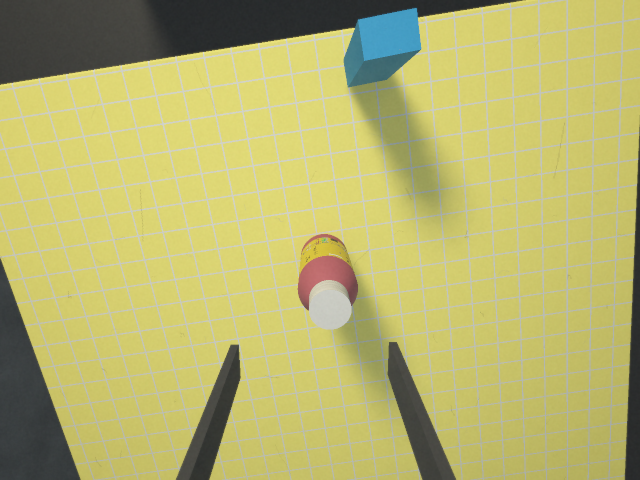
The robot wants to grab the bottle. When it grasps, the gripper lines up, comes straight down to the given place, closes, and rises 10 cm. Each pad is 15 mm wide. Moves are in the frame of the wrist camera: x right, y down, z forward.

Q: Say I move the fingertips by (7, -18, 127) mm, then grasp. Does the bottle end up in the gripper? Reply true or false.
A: true

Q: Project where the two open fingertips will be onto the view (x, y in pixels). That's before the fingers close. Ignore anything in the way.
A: (284, 282) and (366, 281)

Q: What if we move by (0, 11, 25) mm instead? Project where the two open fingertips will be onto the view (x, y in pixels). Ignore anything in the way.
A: (251, 367) and (378, 365)

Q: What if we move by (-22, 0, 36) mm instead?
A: (211, 337) and (331, 335)
